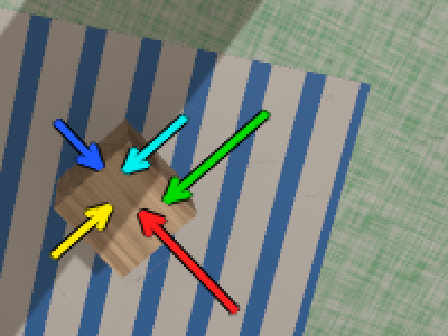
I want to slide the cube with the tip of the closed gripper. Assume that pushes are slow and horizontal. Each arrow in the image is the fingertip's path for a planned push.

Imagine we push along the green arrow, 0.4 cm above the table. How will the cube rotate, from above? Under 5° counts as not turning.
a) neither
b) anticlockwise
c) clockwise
c
